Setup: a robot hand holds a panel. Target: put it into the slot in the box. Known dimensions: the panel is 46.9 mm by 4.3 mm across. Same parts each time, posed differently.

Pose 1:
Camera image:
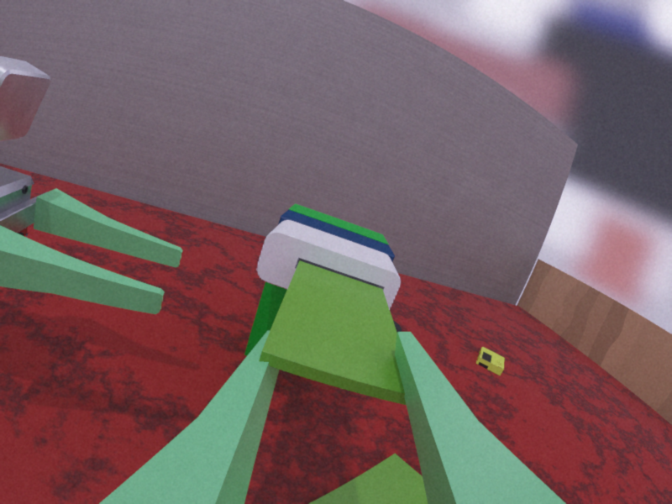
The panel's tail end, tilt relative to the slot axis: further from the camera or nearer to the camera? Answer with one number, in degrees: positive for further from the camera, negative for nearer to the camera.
0
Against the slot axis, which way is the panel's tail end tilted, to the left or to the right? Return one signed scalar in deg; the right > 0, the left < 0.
0
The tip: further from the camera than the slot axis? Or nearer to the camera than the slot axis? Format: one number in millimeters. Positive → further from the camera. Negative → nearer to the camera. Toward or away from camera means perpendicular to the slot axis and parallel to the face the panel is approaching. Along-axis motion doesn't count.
0.0
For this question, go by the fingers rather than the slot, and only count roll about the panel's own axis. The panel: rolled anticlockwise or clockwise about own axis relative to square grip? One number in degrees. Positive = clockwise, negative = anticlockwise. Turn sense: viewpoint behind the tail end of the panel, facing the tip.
19
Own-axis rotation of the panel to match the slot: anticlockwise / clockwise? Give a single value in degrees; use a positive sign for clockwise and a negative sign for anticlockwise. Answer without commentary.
0

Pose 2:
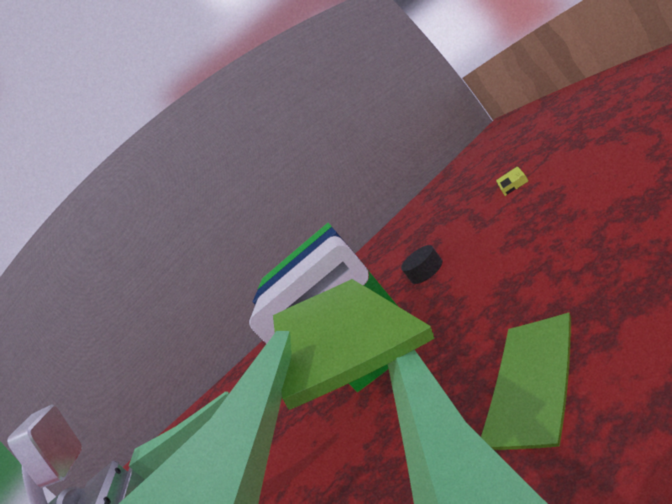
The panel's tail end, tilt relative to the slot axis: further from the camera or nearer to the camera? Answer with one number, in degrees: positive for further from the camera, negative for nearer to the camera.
-4
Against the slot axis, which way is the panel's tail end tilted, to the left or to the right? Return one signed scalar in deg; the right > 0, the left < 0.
7
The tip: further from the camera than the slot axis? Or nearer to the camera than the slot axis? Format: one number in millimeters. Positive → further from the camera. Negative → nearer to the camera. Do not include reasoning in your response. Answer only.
-0.6
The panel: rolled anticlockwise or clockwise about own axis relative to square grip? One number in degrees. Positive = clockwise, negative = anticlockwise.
-23
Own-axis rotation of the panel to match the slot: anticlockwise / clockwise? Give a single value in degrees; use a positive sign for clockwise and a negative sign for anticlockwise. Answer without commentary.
-17

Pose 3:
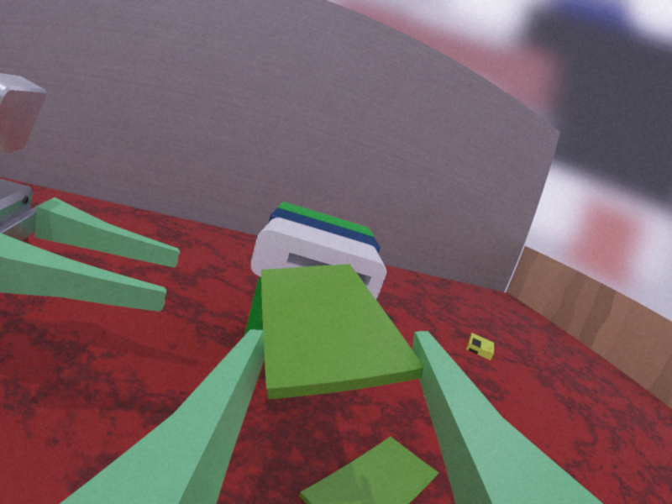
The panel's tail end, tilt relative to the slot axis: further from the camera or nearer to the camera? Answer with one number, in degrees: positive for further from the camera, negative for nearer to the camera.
3
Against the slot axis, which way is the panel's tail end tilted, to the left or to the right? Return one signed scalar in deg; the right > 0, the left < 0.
11
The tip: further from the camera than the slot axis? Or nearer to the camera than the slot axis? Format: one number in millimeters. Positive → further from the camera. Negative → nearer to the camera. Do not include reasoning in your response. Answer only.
-3.7
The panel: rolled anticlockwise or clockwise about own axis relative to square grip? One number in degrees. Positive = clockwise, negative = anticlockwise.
0
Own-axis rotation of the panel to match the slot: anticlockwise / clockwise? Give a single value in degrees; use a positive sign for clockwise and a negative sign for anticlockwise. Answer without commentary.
17

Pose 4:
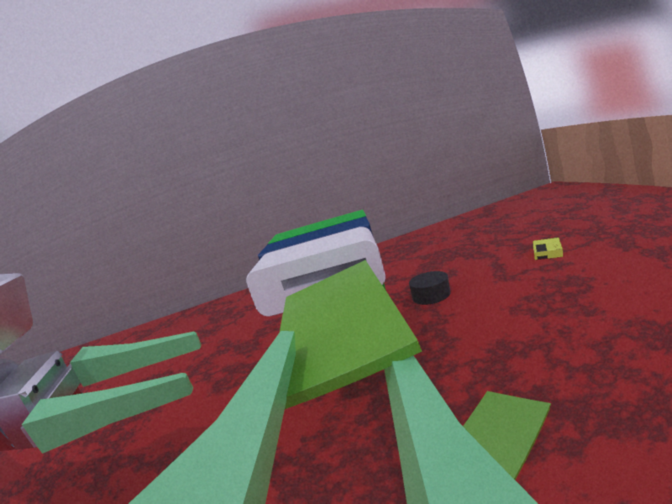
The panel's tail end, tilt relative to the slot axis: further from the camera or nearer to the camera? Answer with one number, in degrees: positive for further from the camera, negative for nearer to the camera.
-2
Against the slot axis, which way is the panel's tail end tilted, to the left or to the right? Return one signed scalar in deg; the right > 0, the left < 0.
5
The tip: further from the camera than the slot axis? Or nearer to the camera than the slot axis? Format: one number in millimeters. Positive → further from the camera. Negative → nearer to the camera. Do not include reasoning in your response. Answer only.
1.5
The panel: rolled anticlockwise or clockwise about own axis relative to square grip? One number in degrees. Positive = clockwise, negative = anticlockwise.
-25
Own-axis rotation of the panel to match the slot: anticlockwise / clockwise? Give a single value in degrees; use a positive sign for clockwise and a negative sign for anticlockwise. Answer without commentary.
9

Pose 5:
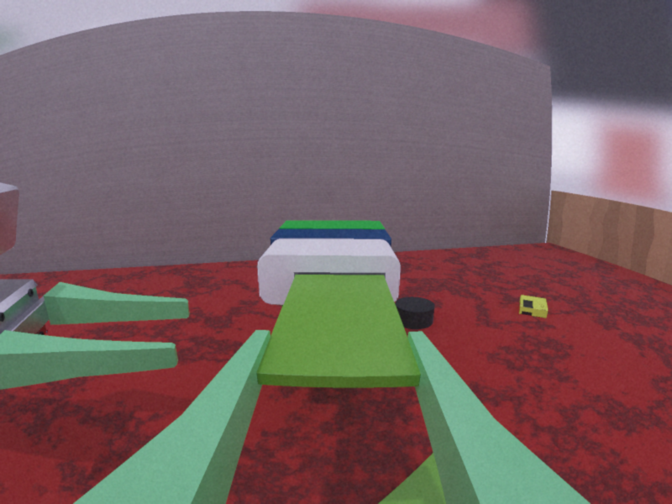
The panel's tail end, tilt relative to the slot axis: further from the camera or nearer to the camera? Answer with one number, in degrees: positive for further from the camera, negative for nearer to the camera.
0
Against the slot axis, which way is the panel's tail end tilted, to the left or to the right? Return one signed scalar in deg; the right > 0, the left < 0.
0
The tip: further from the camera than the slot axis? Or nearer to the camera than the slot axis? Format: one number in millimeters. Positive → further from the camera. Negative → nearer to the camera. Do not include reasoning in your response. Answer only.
0.0
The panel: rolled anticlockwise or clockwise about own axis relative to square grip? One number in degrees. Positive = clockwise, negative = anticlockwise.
0
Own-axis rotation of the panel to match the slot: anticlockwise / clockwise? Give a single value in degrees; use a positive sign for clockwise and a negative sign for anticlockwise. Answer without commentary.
0

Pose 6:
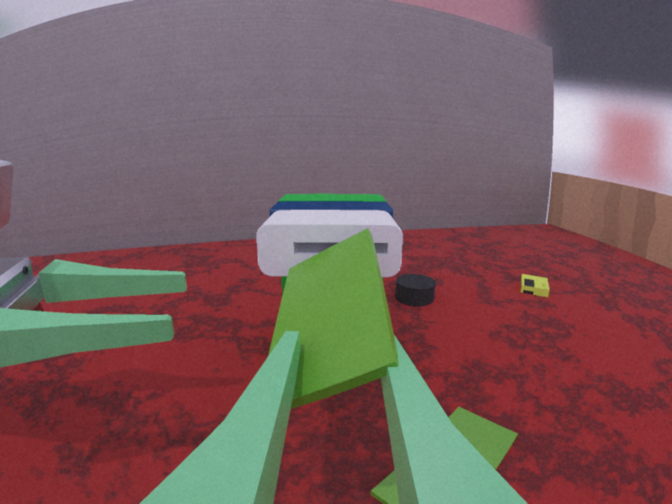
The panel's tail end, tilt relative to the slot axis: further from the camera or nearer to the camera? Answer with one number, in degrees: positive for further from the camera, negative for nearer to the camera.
9
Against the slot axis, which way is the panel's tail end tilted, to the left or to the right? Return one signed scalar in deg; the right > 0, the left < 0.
1
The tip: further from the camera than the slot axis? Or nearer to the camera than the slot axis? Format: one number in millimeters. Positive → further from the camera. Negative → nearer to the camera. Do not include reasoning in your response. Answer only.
1.4
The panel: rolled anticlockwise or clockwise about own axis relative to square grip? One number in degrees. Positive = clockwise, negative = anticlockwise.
-30
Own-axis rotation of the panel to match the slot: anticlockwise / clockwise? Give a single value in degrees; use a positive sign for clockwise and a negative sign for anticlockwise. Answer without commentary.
30

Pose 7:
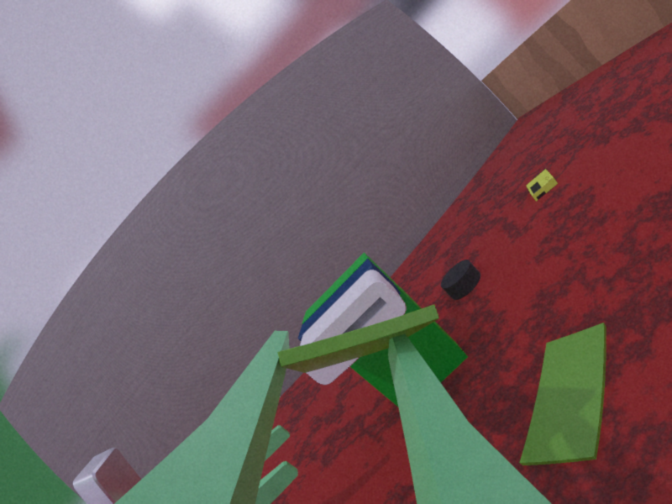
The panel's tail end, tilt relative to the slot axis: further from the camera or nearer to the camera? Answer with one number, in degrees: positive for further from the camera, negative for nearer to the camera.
-28
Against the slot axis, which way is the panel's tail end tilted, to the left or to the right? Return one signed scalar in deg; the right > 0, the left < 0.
4
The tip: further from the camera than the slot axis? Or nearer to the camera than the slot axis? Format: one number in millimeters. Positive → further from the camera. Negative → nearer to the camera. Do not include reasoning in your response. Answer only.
5.8
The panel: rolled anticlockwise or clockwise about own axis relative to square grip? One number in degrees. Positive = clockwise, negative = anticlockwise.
-17
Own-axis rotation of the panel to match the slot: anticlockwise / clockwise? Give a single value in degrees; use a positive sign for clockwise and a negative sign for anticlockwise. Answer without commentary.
-30
